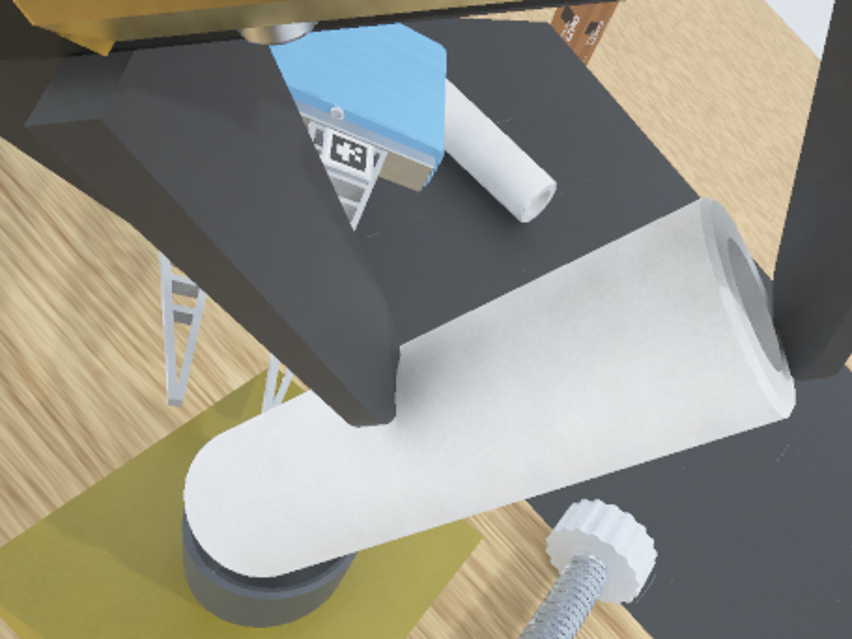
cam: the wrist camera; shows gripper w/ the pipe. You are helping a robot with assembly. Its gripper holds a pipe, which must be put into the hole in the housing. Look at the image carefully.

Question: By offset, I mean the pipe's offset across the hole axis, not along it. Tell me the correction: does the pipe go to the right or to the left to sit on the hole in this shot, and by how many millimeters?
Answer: To the right, 4.2 millimeters

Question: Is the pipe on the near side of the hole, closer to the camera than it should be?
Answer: Yes

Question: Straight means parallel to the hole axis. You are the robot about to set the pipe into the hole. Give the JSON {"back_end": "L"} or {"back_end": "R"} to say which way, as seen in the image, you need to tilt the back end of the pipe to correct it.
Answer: {"back_end": "L"}

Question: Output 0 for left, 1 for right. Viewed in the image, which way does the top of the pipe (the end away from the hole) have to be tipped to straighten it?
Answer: 0
